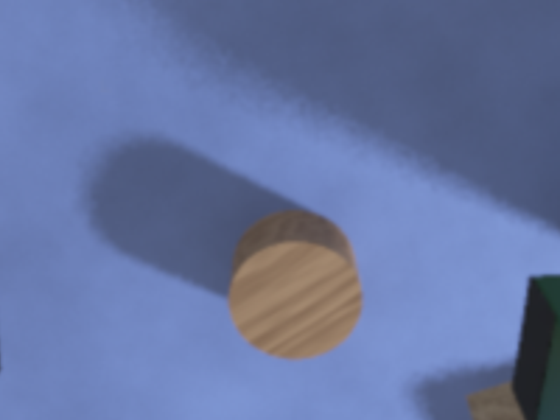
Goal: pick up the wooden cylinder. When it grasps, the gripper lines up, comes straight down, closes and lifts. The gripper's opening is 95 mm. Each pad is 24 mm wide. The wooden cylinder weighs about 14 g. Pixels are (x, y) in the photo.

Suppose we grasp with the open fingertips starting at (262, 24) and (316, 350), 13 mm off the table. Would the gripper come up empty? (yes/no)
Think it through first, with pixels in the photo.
Way in: clear.
The fingers overlap it by 10 mm from their tips.
Width at the pads: 34 mm
Once gripped, the pads press on it head-on.
Weight: about 14 g
Center of mass: (294, 284), 3 mm horizontally from the middle of where it's gripped
The pads can hold that.
Answer: no
